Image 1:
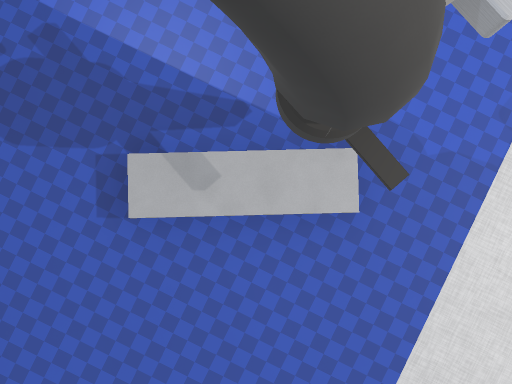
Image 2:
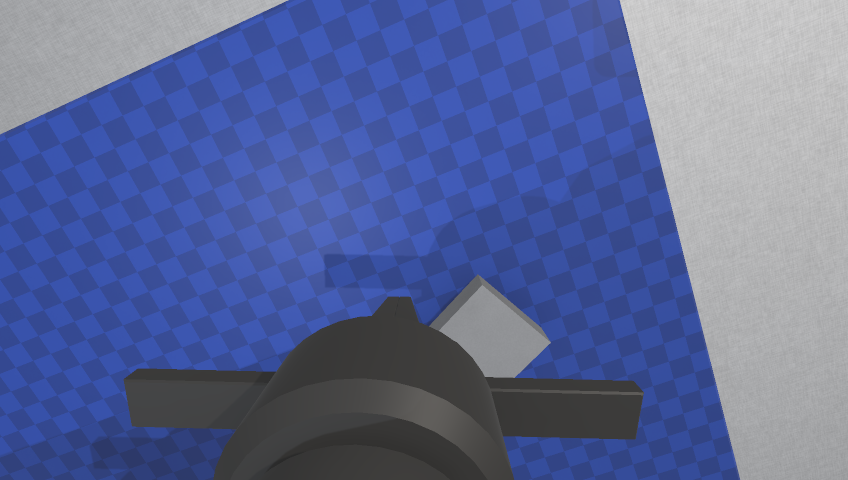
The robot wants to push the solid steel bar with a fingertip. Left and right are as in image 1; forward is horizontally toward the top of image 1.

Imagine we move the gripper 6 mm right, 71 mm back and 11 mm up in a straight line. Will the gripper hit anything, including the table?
No.
